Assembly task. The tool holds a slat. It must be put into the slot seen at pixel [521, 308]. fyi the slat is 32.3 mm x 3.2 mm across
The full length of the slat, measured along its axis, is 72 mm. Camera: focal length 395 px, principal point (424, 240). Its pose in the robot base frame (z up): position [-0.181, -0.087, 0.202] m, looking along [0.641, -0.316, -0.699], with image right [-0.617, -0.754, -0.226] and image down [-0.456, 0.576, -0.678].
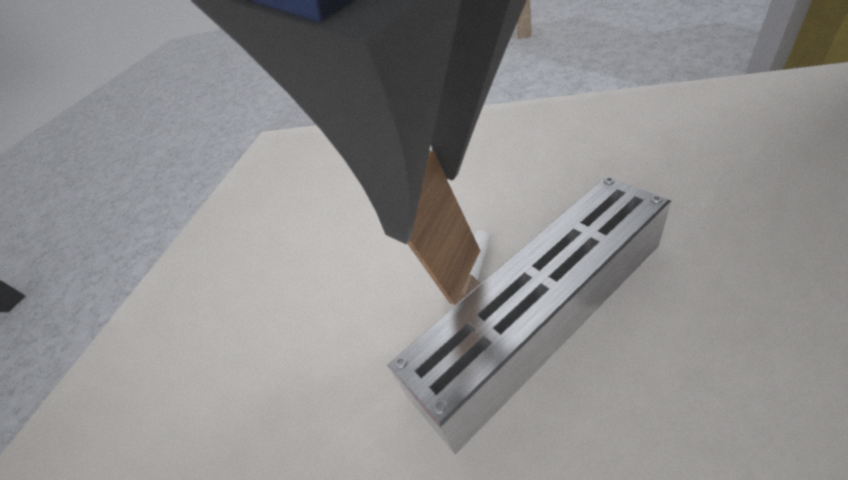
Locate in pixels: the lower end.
(465, 276)
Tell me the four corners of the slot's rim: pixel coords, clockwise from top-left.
(493, 328), (541, 283), (549, 288), (500, 334)
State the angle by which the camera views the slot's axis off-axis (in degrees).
33.4°
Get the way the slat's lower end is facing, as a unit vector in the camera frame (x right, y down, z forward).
[0.36, 0.56, 0.74]
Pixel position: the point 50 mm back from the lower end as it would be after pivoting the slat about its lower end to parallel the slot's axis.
(447, 202)
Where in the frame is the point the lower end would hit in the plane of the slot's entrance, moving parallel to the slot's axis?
(467, 285)
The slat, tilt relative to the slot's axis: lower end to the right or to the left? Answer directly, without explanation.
Right
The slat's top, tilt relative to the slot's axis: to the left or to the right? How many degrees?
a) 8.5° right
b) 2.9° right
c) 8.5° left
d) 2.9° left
c
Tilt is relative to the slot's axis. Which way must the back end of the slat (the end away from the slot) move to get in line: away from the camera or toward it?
Away from the camera
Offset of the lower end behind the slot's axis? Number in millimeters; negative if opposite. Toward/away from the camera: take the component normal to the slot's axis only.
18.5
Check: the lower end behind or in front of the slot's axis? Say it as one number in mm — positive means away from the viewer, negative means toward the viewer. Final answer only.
18.5
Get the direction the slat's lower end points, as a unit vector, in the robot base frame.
[0.00, -0.19, -0.98]
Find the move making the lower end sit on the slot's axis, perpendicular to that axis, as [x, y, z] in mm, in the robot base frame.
[-29.4, -7.6, 0.0]
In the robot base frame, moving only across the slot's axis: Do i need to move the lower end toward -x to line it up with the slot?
Yes
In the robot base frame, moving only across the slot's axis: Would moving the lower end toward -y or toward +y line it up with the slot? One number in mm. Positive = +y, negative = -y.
-7.6
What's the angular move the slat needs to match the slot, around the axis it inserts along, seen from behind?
20.0 degrees clockwise
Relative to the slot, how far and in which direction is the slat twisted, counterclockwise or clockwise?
It's twisted 20.0° counterclockwise.
